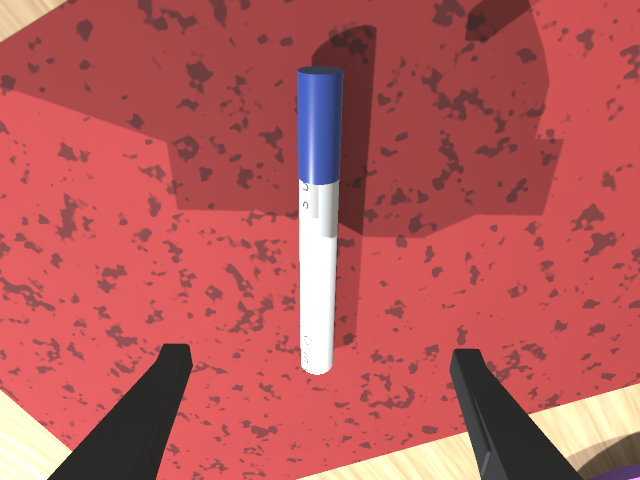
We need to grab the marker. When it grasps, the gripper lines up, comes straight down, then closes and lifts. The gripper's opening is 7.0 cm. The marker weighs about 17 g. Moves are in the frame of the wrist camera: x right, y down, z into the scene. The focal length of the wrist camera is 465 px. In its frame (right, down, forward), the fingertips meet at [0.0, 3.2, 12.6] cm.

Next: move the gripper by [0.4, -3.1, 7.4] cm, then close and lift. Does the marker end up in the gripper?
Yes.

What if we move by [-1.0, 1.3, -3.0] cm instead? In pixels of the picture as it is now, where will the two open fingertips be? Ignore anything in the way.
[104, 453] and [444, 460]

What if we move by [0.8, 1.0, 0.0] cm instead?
[221, 392] and [480, 397]

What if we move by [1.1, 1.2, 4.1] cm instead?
[254, 360] and [449, 364]

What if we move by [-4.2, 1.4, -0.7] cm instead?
[19, 416] and [292, 421]
